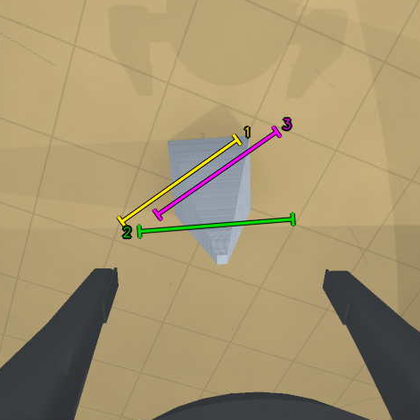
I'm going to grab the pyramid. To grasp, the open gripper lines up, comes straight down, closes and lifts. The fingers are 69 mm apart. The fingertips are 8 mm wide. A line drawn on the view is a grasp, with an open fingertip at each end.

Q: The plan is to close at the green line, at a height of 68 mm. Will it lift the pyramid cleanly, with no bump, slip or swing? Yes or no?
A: Yes
